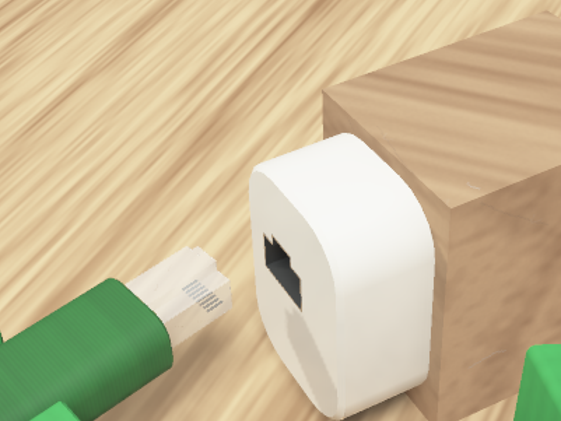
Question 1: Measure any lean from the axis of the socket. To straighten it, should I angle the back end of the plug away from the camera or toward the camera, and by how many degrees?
Away from the camera, 9 degrees

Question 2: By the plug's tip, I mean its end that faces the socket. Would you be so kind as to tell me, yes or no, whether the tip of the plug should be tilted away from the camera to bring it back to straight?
No

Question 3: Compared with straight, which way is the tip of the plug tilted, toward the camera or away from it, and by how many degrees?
Away from the camera, 9°

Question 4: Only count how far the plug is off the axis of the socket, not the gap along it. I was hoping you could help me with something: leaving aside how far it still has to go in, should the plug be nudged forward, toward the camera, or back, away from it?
forward

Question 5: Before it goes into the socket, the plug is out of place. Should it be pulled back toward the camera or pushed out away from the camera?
Pulled back

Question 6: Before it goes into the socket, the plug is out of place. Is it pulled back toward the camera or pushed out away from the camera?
Pushed out

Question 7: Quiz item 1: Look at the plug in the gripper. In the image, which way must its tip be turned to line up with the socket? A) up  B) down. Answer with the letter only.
B

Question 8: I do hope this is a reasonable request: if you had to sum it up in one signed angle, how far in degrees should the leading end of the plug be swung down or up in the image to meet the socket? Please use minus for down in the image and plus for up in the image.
-10°

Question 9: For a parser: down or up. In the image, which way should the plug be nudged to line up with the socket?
down

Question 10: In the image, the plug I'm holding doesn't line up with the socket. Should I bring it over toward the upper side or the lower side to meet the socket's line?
lower
